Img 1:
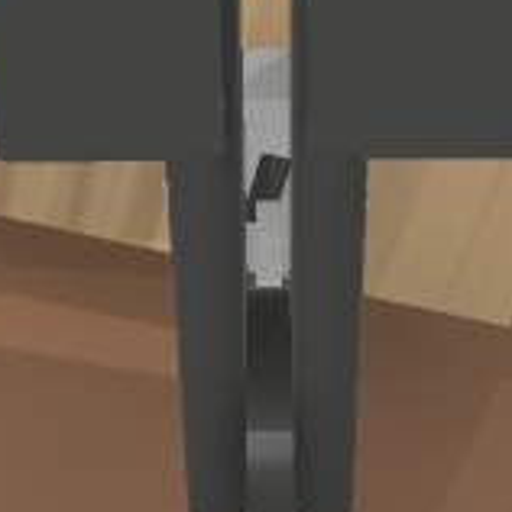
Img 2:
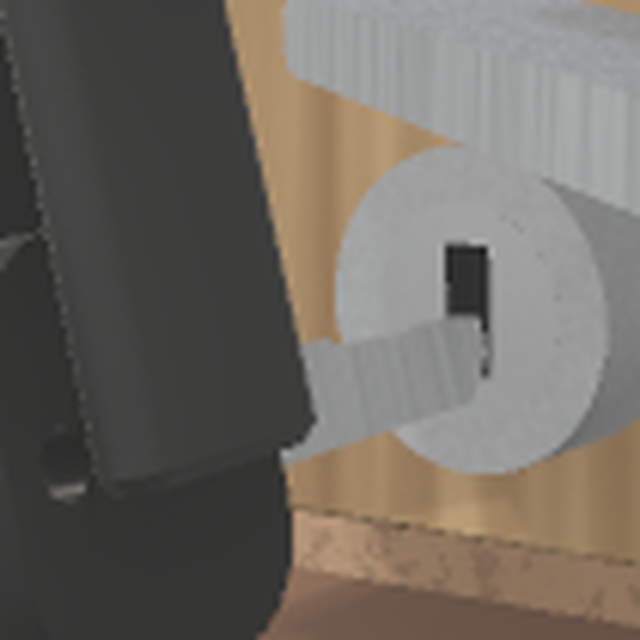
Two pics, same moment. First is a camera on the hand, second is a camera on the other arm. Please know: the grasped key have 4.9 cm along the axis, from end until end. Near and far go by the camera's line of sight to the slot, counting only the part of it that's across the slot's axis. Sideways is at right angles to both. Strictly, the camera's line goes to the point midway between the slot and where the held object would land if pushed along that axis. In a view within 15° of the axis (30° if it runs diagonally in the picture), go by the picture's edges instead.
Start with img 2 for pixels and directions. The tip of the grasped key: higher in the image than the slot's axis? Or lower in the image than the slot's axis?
lower
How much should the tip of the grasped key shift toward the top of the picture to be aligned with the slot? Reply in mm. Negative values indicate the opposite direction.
2
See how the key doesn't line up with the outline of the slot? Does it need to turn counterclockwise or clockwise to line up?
clockwise
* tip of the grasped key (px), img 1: [268, 210]
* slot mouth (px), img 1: [266, 190]
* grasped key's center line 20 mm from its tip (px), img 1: [269, 333]
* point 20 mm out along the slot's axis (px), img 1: [267, 311]
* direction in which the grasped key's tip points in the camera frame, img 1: [-0.01, -0.70, 0.72]
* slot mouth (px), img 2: [468, 309]
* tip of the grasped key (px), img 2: [467, 338]
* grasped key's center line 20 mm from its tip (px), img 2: [291, 393]
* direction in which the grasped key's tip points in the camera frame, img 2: [0.57, 0.05, 0.82]
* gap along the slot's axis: 1 mm
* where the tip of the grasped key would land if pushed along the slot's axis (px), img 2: [476, 335]
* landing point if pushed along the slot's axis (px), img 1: [268, 204]
